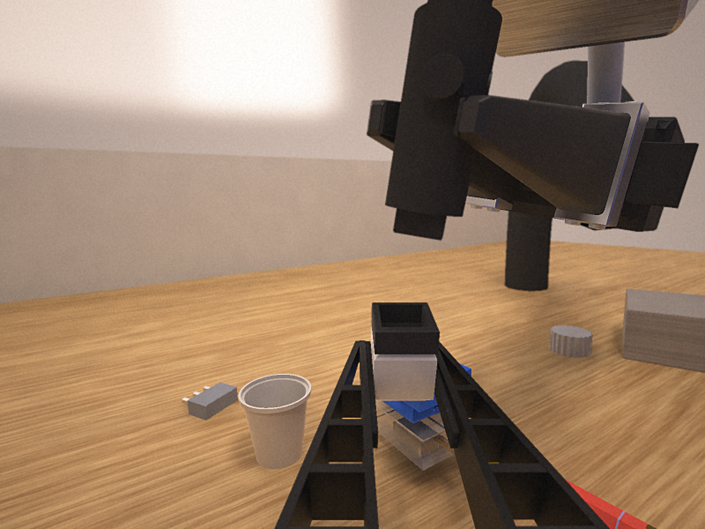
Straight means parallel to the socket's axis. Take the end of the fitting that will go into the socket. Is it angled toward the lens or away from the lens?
Toward the lens
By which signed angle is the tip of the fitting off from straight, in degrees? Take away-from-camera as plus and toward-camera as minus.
-9°
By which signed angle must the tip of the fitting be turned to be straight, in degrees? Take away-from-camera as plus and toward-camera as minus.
+9°
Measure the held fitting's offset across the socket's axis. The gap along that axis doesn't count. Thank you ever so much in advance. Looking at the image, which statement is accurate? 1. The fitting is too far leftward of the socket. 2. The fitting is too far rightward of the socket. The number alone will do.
2
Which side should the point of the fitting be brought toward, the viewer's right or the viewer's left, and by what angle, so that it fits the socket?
The viewer's right, 6°
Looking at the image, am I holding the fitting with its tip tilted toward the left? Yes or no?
Yes
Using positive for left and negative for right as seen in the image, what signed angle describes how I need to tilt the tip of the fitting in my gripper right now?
-6°
